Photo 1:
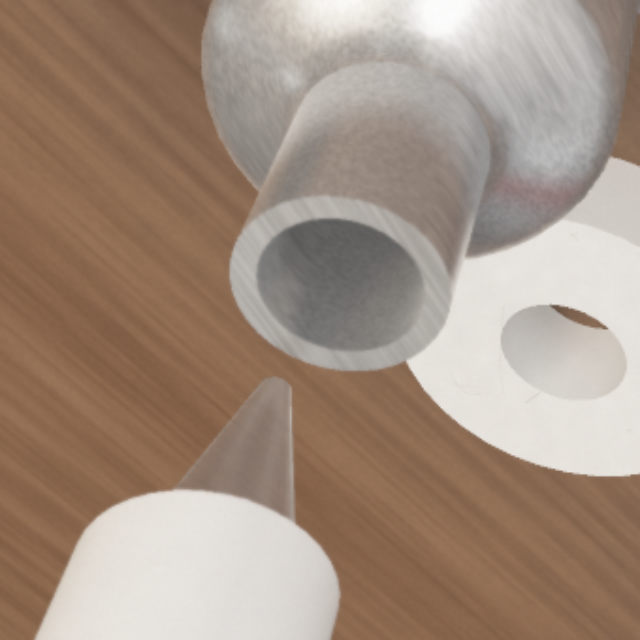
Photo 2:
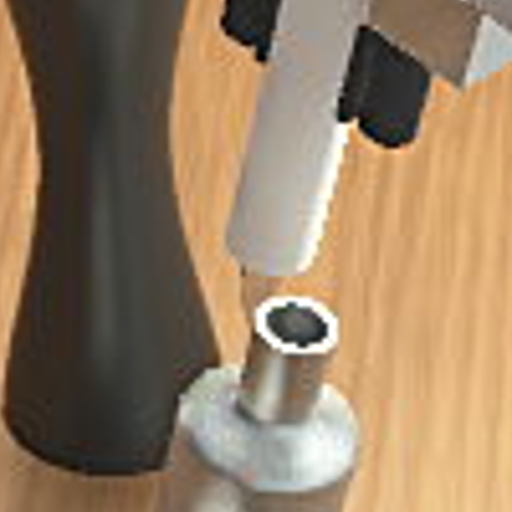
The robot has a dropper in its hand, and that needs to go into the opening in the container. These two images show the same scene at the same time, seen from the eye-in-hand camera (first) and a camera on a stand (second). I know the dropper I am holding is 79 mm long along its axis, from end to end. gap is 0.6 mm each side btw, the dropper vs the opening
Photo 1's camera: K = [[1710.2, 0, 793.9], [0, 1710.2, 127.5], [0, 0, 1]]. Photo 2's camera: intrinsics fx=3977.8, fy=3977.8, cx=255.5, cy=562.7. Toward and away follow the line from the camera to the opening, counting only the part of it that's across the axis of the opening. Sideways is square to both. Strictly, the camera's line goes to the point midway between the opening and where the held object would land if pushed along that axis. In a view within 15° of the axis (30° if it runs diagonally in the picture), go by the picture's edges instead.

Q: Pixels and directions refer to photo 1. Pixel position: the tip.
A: (275,387)

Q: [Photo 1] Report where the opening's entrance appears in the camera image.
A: (341,286)

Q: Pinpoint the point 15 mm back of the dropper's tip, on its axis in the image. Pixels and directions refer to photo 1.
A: (216,559)

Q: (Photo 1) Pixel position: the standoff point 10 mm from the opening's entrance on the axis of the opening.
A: (303,387)

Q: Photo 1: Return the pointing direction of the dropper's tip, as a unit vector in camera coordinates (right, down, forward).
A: [-0.02, -0.55, 0.84]

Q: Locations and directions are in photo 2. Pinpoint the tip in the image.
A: (250,317)

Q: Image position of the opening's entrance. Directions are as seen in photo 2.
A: (296,325)

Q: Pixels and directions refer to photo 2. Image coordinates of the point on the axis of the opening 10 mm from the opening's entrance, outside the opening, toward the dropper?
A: (308,281)

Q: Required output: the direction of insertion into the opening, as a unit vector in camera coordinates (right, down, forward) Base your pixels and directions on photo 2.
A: [-0.18, 0.68, 0.71]

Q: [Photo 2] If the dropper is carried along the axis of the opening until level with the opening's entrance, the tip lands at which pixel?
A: (248,325)

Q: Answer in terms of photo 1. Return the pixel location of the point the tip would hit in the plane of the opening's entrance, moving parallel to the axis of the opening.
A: (283,368)

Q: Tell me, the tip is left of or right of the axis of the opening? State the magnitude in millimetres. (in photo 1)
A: left, 1.6 mm

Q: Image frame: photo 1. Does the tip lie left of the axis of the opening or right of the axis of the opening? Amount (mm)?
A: left, 1.6 mm

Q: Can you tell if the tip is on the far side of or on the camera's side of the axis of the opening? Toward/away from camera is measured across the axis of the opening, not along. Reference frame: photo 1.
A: far side

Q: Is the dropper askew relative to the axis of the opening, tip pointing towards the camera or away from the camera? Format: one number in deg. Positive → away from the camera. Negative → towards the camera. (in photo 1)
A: 0

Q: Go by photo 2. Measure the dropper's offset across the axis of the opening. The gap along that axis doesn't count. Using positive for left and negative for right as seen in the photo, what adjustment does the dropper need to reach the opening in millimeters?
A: -7.9 mm

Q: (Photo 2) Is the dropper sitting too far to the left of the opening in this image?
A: Yes
